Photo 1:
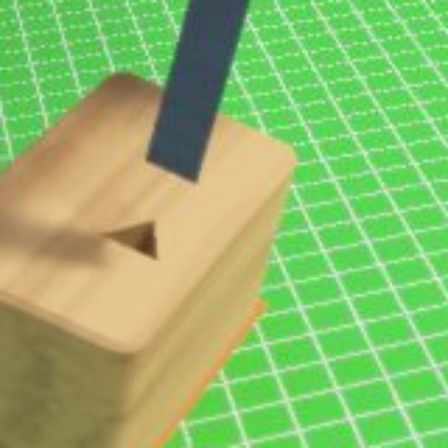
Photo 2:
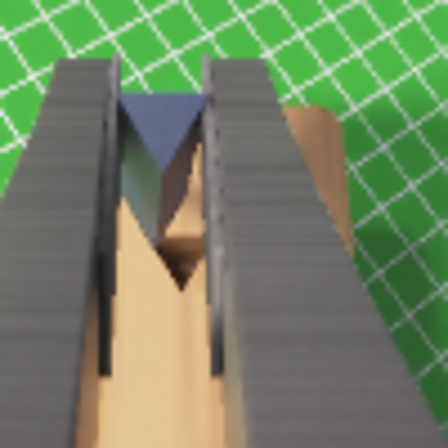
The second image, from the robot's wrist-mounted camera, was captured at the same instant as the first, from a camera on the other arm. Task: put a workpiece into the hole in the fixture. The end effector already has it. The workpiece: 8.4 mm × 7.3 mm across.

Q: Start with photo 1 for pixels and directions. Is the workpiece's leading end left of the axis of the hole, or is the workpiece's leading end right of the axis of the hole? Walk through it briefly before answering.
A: Tip at (177, 167), hole at (137, 238)
Gap along the axis ≈ 16.0 mm
Pushed straight in, it lands at (159, 248)
Its miss has a component of 23.7 px right
Scale that way ≈ 6.78 px/mm
Offset = 23.7 / 6.78 = 3.5 mm
=> right

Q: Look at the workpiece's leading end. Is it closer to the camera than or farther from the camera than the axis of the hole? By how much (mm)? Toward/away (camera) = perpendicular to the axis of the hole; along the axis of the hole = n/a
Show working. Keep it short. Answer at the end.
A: Photo 1: tip at (177, 167), hole at (137, 238)
Photo 2: tip at (154, 215), hole at (180, 253)
Let g be the gap along the axis, d the offset away from photo 1's camera, and s the offset to the right in photo 1
s ≈ 3.5 mm
In photo 1 it looks 11.4 mm out along the axis: 0.76 g + 0.64 d - 0.01 s = 11.4
In photo 2 it looks 4.6 mm out along the axis: 0.31 g - 0.87 d - 0.39 s = 4.6
Solving: g = 16.0 mm, d = -1.2 mm
=> 1.2 mm closer

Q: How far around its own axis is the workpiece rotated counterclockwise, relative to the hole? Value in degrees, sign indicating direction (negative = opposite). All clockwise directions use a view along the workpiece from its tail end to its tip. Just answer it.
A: -1

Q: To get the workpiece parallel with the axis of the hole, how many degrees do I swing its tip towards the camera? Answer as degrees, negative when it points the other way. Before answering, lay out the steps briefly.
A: Tip at (177, 167)
20 mm back along its center line: (212, 46)
If it were straight, that would be at (202, 56)
The difference has a component of 14.2 px farther from the camera
At about 3.93 px/mm, that's 14.2 / 3.93 = 3.6 mm
Its tail end leans asin(3.6 / 20) = 10° that way, so its tip points closer to the camera
=> -10

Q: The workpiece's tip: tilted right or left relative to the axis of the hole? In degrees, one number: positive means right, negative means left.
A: -3
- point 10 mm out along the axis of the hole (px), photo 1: (148, 188)
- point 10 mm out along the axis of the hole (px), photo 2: (182, 230)
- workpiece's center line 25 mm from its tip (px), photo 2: (157, 180)
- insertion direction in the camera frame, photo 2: [0.02, 0.50, 0.86]
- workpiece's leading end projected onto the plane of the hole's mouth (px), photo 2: (154, 254)
